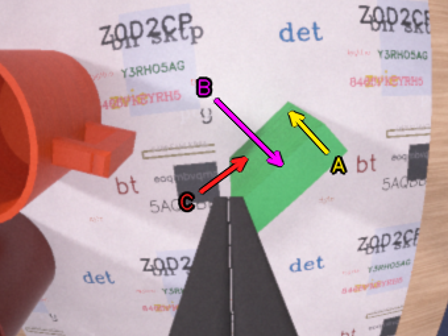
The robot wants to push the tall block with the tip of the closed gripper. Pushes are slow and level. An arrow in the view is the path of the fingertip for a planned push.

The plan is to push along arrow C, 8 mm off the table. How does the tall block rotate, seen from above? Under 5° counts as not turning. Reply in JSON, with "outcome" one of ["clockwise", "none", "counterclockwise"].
{"outcome": "none"}
